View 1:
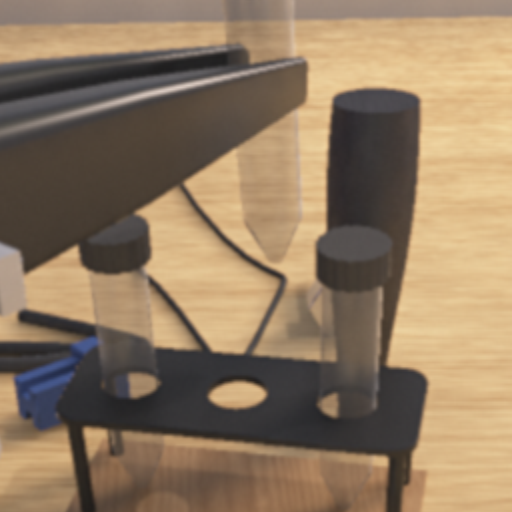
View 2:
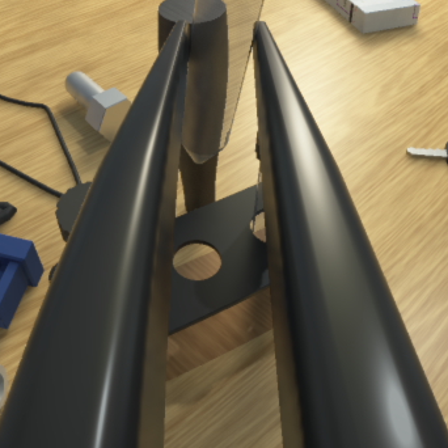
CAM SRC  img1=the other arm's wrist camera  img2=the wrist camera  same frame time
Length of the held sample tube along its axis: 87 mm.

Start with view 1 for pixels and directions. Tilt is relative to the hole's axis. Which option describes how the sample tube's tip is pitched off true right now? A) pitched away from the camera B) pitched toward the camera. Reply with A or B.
A
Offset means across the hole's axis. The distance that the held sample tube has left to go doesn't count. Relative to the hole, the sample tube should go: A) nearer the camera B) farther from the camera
A
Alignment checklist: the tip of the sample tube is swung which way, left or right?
right
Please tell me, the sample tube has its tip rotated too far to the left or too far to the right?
Too far to the right.
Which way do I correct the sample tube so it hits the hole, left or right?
left
